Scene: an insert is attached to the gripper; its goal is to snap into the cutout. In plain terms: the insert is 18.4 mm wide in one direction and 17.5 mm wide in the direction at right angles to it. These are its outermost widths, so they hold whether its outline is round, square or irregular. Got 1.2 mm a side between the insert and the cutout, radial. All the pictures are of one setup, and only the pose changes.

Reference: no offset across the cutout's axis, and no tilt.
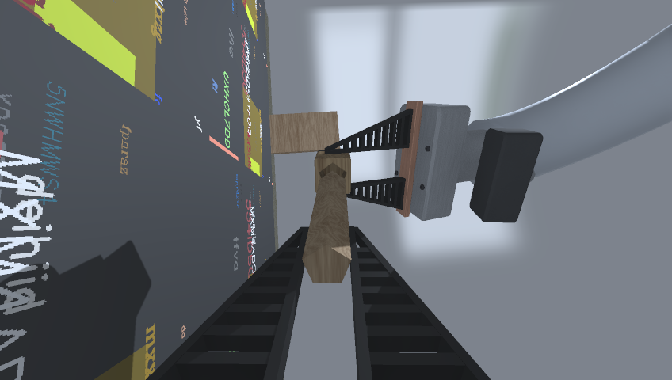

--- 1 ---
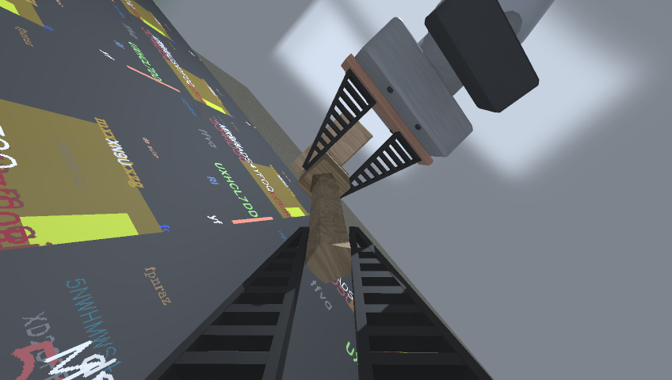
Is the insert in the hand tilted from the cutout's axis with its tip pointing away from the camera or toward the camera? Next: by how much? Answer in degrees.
away, 4 deg
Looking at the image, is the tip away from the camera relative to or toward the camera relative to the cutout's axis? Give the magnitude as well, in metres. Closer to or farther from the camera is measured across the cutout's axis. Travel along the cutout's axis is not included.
away, 0.0012 m
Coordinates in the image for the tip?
(325, 188)
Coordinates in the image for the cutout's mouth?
(323, 185)
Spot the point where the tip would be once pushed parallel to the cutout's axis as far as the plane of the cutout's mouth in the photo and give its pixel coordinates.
(325, 187)

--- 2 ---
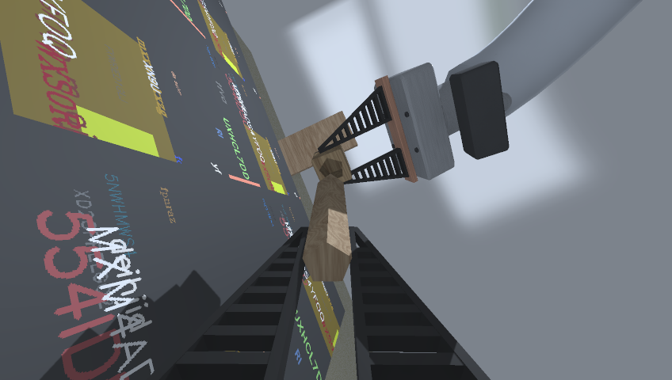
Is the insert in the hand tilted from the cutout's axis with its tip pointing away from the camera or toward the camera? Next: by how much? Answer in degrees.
away, 2 deg
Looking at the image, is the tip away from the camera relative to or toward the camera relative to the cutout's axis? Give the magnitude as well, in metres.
0.0000 m
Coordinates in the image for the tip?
(330, 186)
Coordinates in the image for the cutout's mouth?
(331, 169)
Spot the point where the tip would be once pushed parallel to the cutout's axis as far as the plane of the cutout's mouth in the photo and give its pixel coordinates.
(332, 170)

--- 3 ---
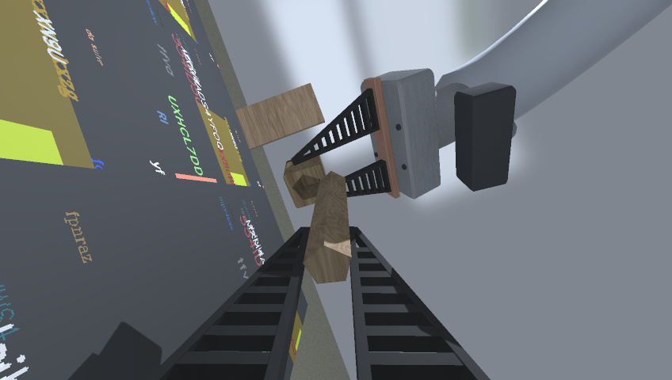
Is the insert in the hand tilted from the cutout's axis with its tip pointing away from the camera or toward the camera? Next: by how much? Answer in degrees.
away, 7 deg
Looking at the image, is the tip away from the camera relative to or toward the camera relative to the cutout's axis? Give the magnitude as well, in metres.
toward, 0.0027 m
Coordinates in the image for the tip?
(333, 183)
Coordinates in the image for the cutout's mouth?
(307, 187)
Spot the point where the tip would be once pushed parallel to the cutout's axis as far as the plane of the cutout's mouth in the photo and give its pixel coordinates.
(332, 182)
